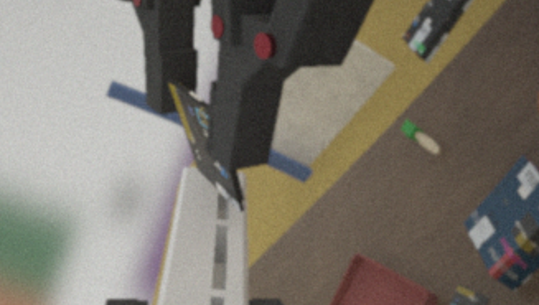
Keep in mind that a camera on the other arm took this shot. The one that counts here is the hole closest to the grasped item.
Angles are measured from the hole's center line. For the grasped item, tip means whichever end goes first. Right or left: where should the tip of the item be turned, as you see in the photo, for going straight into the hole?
left
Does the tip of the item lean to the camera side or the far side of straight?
It leans to the far side, by 14°.
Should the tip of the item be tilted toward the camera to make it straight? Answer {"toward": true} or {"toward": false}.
{"toward": true}
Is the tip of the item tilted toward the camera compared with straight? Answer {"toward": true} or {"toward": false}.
{"toward": false}
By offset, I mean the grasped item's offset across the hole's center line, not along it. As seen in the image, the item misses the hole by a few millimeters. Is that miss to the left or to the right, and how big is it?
To the left, 1 mm
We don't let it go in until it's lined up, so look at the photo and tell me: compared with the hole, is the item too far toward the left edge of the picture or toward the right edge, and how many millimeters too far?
Toward the left edge, 1 mm
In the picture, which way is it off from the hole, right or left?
left
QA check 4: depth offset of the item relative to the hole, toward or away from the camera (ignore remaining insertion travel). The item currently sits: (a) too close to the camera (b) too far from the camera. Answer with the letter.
b
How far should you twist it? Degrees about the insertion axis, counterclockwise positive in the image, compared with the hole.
-32
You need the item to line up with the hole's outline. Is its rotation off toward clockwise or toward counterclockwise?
It's off toward counterclockwise.
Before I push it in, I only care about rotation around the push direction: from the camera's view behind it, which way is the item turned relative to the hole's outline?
Counterclockwise
